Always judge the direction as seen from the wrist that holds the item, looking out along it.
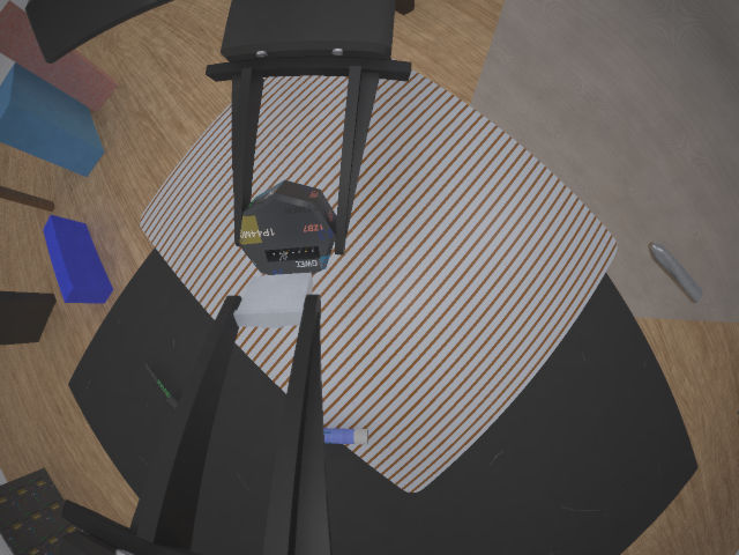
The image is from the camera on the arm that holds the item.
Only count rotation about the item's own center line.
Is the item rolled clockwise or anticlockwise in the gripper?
anticlockwise
